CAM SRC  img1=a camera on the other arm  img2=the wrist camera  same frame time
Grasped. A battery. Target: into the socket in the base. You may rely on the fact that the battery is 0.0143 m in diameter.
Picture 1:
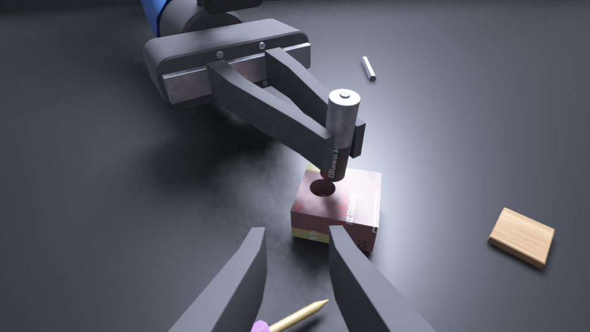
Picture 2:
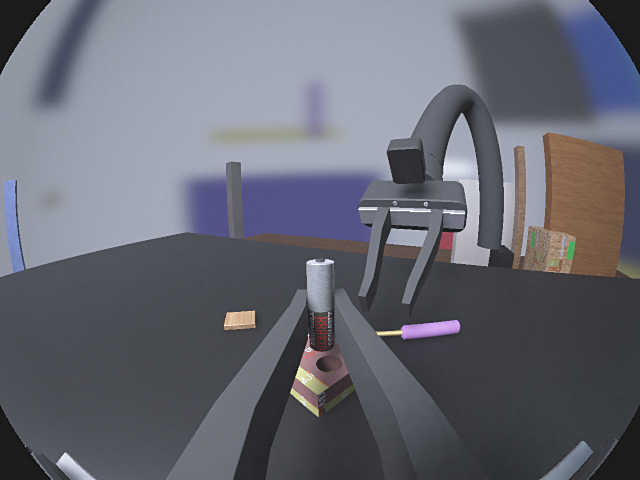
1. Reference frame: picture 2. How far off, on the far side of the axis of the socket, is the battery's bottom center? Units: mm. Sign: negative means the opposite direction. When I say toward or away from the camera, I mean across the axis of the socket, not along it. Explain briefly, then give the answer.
Picture 2: bottom at (321, 345), socket at (329, 363)
Picture 1: bottom at (332, 173), socket at (322, 187)
Let g be the gap along the axis, d the offset away from picture 2's camera, and s the offset to the right in picture 2
s ≈ -4.1 mm
In picture 2 it looks 10.8 mm out along the axis: 0.73 g + 0.68 d + 0.01 s = 10.8
In picture 1 it looks 8.4 mm out along the axis: 0.72 g - 0.55 d - 0.42 s = 8.4
Solving: g = 11.8 mm, d = 3.3 mm
=> +3.3

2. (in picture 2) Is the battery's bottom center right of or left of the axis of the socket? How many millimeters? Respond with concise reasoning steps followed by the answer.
Bottom at (321, 345), socket at (329, 363)
Gap along the axis ≈ 11.8 mm
Pushed straight in, it lands at (322, 360)
Its miss has a component of 6.8 px left
Scale that way ≈ 1.68 px/mm
Offset = 6.8 / 1.68 = 4.0 mm
=> Left, 4.0 mm

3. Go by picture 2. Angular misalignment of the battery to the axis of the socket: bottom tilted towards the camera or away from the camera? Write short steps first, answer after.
Bottom at (321, 345)
50 mm back along its center line: (320, 261)
If it were straight, that would be at (320, 263)
The difference has a component of 2.8 px away from the camera
At about 0.58 px/mm, that's 2.8 / 0.58 = 4.8 mm
Its top leans asin(4.8 / 50) = 6° that way, so its bottom points towards the camera
=> Towards

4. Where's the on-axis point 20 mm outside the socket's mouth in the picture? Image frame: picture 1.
(323, 161)

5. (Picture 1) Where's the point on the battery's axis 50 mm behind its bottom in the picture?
(344, 96)

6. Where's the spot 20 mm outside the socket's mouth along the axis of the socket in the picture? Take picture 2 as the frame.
(329, 337)

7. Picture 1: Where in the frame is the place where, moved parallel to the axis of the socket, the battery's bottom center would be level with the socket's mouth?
(331, 188)
